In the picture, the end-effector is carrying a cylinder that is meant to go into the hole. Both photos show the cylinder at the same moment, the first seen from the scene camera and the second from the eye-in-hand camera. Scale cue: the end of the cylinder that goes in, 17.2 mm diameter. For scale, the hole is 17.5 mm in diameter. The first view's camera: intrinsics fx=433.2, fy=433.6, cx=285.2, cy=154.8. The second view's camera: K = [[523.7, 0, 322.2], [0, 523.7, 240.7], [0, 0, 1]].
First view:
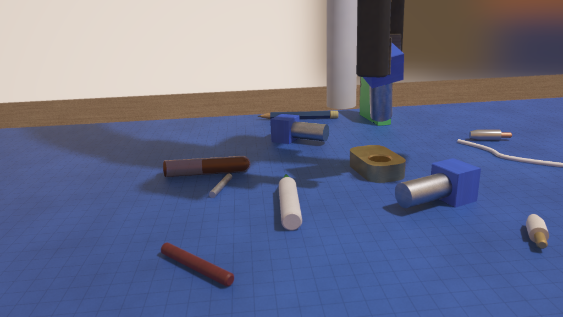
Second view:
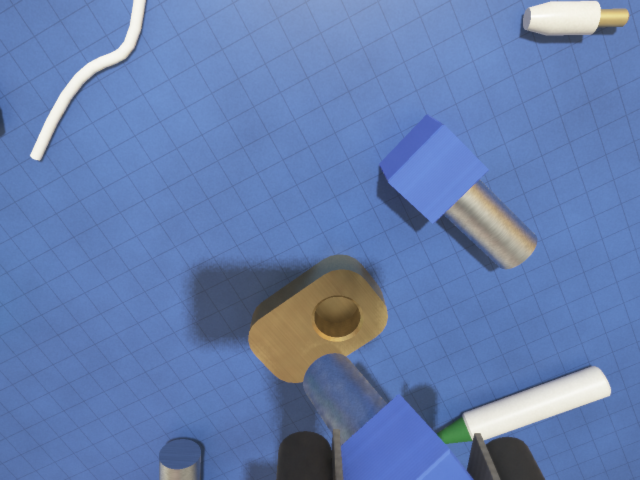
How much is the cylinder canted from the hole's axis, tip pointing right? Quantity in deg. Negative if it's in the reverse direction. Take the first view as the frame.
2.3
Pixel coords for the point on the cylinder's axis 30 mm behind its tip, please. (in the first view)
(380, 82)
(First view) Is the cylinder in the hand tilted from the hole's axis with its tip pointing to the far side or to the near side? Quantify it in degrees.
Far side, 21.8°
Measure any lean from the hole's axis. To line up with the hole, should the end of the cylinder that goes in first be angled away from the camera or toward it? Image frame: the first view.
toward
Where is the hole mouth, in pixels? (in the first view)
(380, 158)
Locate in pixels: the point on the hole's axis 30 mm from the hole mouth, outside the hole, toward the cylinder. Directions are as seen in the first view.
(381, 122)
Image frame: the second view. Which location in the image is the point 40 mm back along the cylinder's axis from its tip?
(393, 464)
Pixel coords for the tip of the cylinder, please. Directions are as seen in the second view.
(328, 377)
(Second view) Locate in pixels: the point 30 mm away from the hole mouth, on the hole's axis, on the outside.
(342, 365)
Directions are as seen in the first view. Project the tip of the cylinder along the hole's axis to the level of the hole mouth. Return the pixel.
(379, 156)
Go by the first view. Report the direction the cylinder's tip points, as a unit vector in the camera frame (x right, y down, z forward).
[0.15, 0.76, 0.63]
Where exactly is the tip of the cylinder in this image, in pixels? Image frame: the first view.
(381, 115)
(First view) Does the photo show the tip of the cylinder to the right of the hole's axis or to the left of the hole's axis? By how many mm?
Left, 0.5 mm
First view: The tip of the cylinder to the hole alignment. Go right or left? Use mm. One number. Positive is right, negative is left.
0.5
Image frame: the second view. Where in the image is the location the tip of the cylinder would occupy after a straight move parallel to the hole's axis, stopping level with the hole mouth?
(325, 321)
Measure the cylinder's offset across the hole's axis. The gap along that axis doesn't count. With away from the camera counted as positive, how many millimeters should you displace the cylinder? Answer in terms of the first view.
-4.7 mm
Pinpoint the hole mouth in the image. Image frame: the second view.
(337, 318)
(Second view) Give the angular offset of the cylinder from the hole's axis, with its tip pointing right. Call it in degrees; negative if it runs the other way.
-21.9
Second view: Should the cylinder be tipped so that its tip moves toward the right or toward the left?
Its tip should move toward the right.
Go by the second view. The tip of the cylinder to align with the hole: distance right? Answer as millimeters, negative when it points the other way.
4.6
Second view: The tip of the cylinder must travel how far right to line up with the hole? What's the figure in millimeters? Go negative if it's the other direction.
4.6
